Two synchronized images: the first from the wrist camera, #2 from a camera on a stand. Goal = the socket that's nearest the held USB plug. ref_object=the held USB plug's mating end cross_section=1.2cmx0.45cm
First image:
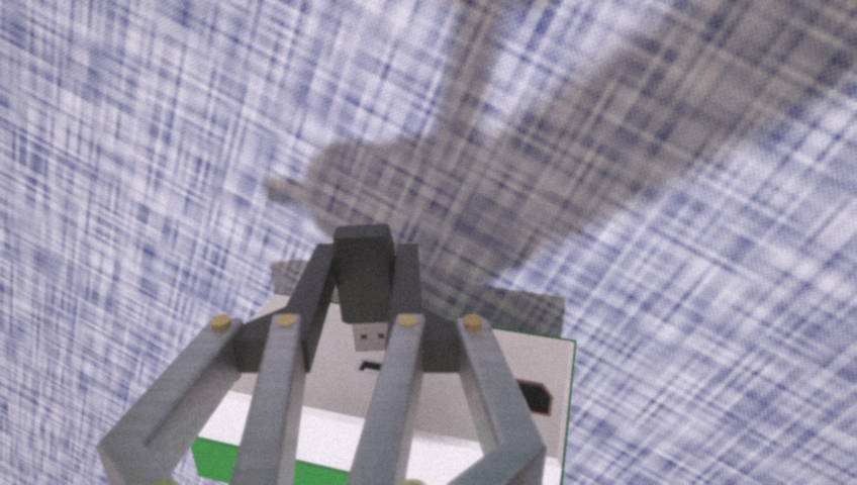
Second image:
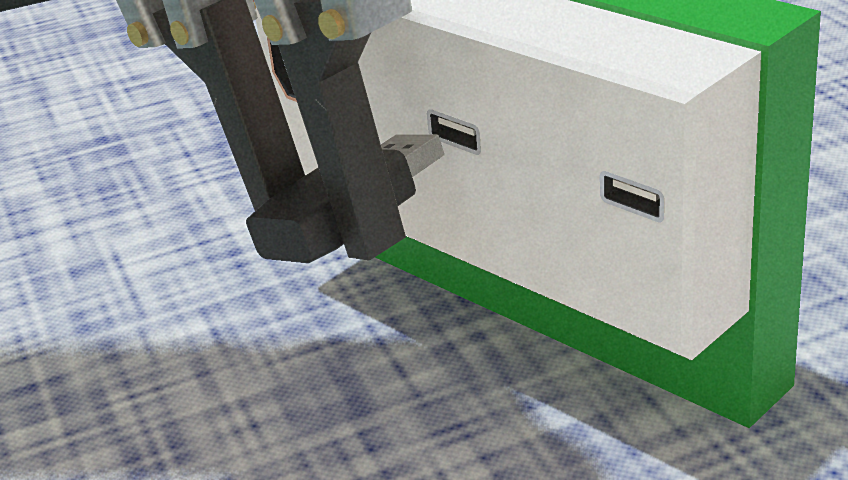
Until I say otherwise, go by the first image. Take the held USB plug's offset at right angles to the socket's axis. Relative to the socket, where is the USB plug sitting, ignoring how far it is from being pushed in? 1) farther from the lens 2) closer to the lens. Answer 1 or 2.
2
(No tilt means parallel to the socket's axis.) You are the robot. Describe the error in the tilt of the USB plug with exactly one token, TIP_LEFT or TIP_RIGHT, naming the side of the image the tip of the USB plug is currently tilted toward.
TIP_RIGHT
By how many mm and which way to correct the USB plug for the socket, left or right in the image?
1 mm right
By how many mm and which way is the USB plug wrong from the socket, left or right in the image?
1 mm left
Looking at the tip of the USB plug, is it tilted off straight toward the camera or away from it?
Toward
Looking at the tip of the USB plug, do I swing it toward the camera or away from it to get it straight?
Away
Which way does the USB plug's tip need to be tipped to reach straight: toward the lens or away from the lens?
Away from the lens, by 2°.
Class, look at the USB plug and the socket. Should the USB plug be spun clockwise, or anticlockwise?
clockwise
